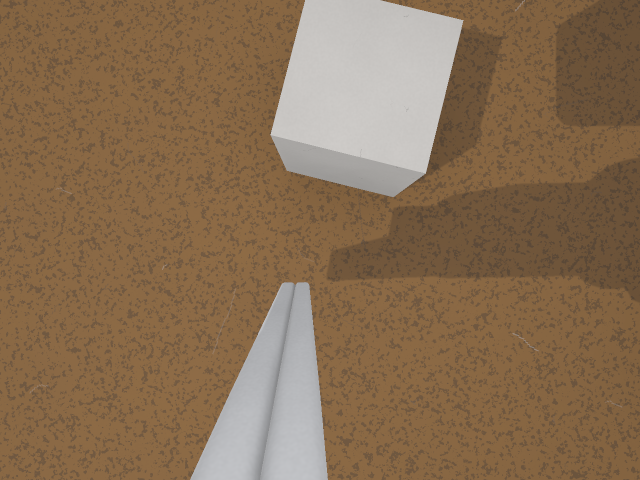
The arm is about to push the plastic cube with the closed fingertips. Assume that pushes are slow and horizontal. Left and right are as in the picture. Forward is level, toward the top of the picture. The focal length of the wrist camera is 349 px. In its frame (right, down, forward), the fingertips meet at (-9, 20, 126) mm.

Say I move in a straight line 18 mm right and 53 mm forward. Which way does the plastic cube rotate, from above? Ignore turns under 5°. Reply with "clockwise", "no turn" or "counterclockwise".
no turn

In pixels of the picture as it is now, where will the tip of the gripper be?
(345, 148)

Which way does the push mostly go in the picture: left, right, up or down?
up

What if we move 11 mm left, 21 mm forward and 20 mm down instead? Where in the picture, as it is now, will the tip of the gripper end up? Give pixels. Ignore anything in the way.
(274, 238)

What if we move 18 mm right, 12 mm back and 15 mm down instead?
(344, 320)

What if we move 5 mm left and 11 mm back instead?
(283, 325)
